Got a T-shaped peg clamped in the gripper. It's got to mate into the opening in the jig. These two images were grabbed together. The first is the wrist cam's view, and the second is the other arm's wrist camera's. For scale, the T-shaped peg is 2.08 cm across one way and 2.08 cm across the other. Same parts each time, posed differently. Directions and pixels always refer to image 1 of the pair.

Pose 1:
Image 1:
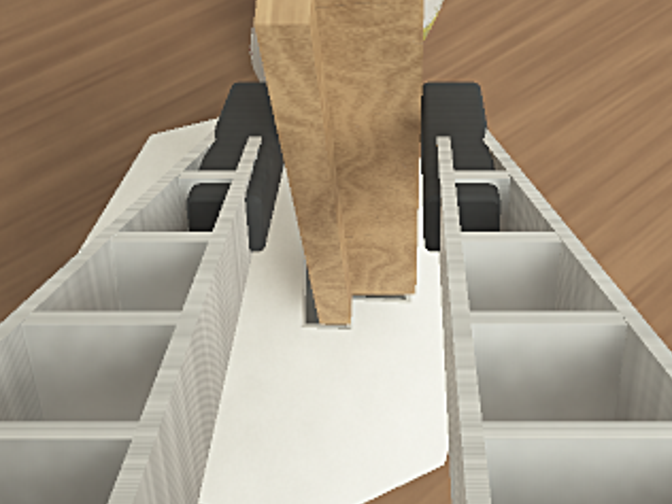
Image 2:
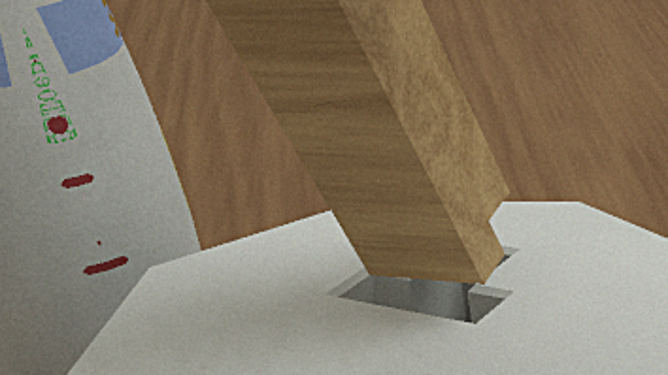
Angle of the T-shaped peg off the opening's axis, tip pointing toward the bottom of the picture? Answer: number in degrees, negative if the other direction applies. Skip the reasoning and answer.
7.9
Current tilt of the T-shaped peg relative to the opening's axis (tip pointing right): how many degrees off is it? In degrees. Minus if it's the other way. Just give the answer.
18.1
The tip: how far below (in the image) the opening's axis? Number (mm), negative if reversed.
3.0
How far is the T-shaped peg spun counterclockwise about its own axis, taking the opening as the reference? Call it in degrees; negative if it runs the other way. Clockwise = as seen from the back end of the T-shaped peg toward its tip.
-2.2

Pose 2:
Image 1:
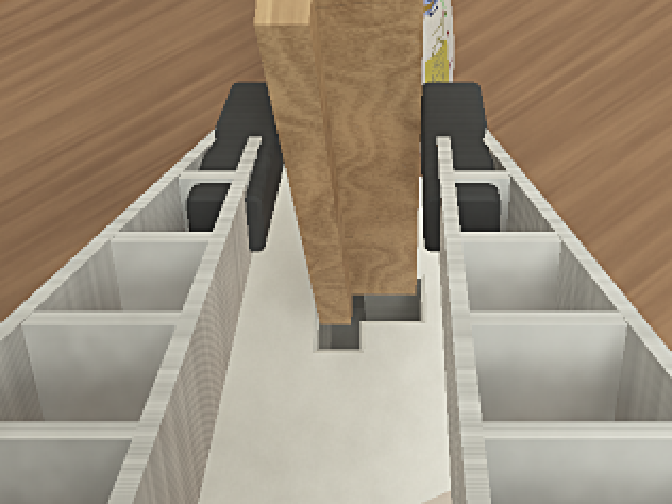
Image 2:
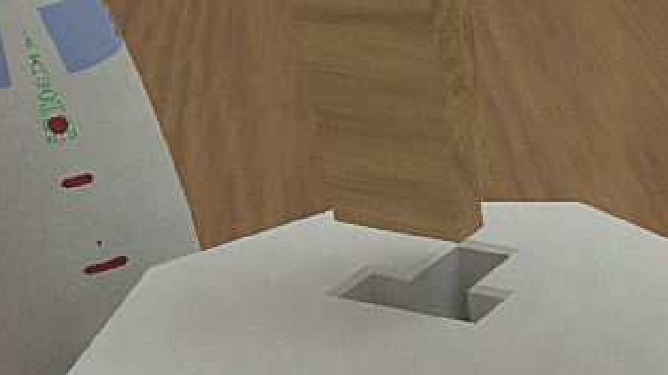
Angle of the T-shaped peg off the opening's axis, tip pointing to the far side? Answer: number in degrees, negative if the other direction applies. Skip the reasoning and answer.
0.0
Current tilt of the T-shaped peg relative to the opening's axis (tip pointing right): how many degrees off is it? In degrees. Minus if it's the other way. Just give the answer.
0.0
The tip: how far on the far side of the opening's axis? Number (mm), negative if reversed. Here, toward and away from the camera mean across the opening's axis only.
0.0
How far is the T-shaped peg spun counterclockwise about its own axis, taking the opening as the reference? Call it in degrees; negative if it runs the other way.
0.0
